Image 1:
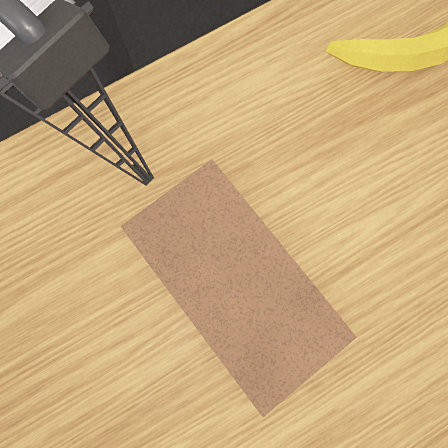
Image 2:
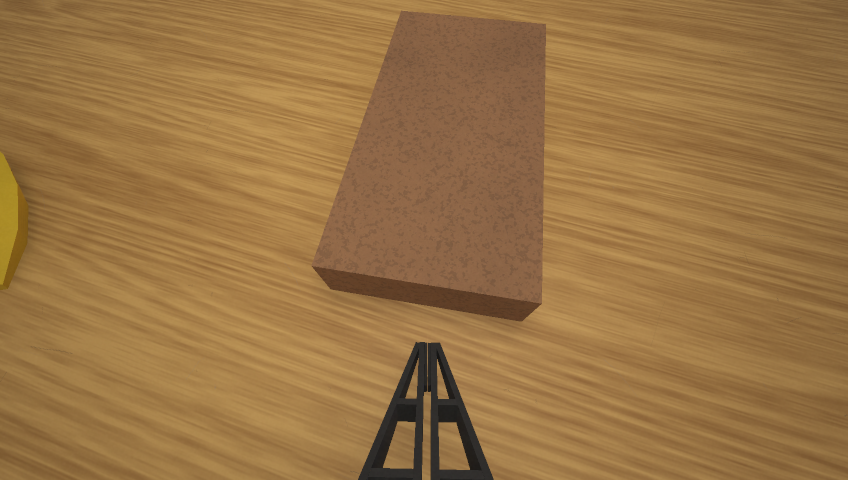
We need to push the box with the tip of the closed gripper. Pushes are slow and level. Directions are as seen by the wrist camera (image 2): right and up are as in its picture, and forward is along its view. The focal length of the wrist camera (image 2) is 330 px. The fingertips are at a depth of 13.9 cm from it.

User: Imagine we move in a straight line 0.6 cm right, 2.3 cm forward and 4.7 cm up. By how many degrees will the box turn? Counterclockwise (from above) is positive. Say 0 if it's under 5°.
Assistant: 0

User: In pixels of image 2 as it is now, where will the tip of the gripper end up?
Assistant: (440, 235)

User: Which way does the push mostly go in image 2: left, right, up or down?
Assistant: up
